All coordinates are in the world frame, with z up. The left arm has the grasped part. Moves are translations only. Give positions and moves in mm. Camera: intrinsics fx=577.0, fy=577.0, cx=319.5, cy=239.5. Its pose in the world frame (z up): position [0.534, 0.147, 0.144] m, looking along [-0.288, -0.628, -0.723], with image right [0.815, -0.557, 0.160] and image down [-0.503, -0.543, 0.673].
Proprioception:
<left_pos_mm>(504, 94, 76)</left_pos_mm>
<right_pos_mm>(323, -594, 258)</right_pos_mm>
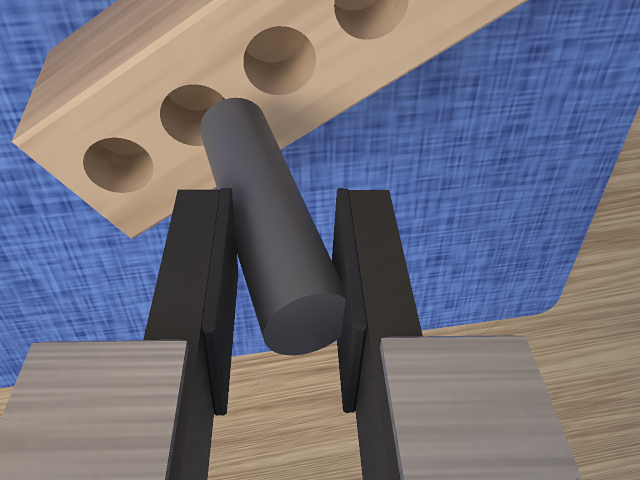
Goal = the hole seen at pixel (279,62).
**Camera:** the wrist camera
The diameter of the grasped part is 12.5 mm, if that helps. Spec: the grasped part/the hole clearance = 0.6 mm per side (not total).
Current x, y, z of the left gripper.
(504, 94, 76)
